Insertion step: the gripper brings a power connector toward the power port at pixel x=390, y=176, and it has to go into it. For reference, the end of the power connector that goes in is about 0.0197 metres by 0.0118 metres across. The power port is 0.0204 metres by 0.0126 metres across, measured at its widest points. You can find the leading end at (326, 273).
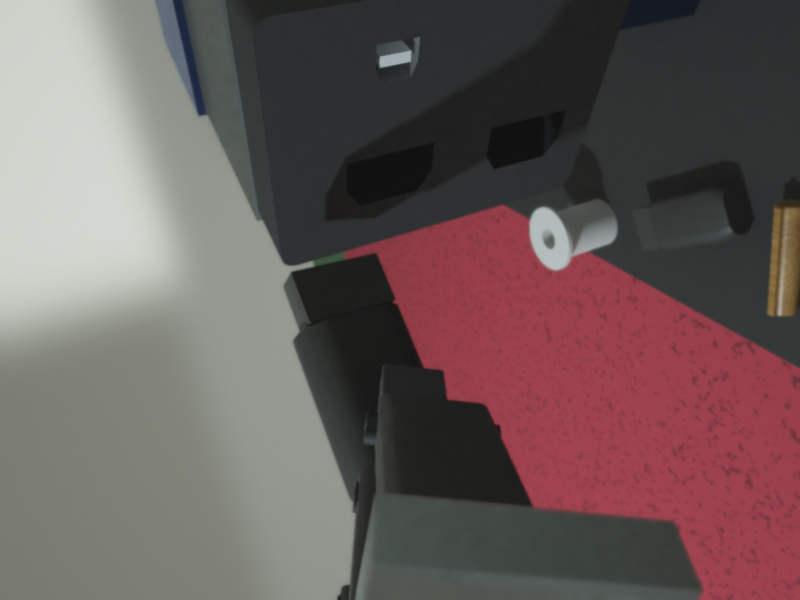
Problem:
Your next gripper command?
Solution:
Swing the power connector's back end 8° right and 20° towards the camera, pivoting on its leading end. Roll it 11° counterclockwise, as seen from its back end. Shift the power connector 0.023 m right and 0.004 m towards the camera. Then slide it straight in.
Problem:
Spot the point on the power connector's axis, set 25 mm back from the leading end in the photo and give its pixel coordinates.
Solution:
(369, 381)
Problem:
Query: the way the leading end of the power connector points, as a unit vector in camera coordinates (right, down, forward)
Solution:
[-0.37, -0.90, 0.23]
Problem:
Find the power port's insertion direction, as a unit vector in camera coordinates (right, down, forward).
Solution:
[-0.43, -0.72, 0.55]
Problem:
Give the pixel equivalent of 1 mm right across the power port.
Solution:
4.6
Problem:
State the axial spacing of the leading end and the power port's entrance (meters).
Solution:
0.011 m
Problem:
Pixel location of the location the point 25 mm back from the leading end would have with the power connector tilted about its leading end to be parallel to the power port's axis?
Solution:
(374, 363)
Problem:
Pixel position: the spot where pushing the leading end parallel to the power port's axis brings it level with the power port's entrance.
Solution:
(308, 239)
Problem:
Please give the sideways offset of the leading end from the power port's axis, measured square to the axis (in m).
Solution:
0.023 m
